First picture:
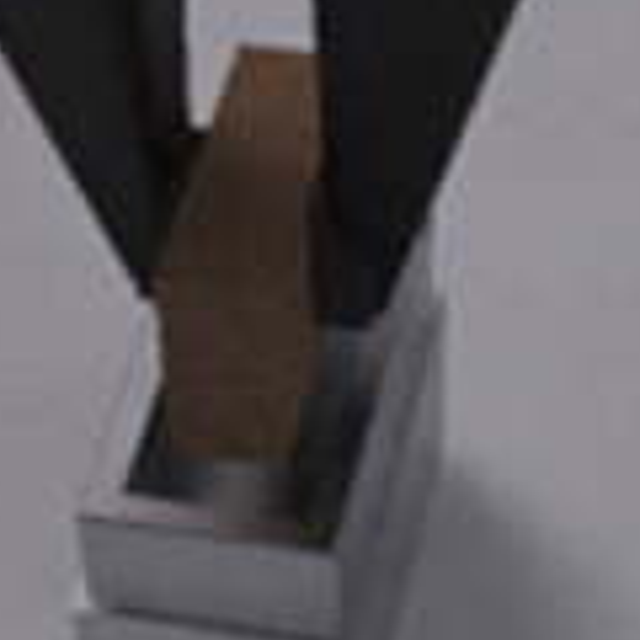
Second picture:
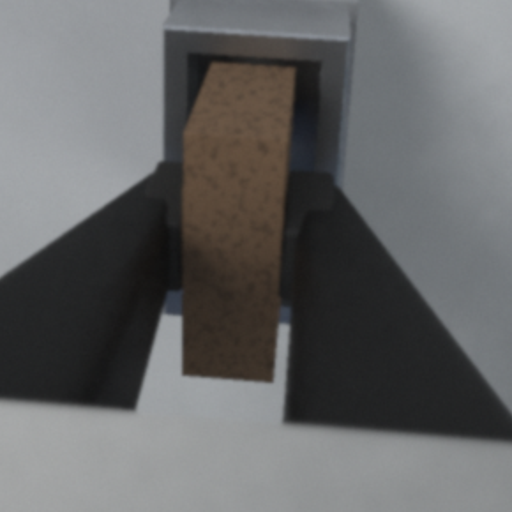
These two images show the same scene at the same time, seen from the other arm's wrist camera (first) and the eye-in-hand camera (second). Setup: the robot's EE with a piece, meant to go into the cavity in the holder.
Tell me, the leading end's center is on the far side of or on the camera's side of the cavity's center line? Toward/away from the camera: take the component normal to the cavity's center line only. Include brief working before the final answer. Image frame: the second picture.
The second picture: leading end at (249,173), cavity at (249,187)
The first picture: leading end at (266,338), cavity at (261,356)
Let g be the gap along the axis, d the offset away from the second picture's camera, and s the offset to the right in the second picture
s ≈ -0.4 mm
In the second picture it looks -2.0 mm out along the axis: 0.49 g + 0.87 d = -2.0
In the first picture it looks 1.8 mm out along the axis: 0.69 g - 0.66 d - 0.29 s = 1.8
Solving: g = 0.2 mm, d = -2.4 mm
So: camera's side

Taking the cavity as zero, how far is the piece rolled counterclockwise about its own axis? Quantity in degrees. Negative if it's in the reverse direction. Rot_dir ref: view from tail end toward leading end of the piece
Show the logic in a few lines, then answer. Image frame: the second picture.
Across its leading end, its midline runs from (209,170) to (289,175)
Matched to the cavity, that would run from (209,170) to (289,175)
So it's rolled about 0°
So: 0
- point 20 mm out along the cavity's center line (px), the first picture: (253,209)
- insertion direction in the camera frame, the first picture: [0.05, 0.58, 0.81]
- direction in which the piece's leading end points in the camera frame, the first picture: [0.05, 0.58, 0.81]
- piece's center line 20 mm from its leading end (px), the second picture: (234,250)
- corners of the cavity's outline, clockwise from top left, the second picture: (187,52), (322,61), (305,308), (184,299)
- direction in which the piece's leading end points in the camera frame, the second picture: [0.06, -0.34, 0.94]
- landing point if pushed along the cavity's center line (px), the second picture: (249,172)
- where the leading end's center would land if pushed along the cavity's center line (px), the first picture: (266,339)

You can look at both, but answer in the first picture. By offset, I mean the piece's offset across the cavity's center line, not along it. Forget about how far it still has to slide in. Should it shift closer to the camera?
Yes

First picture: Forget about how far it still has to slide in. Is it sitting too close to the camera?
No
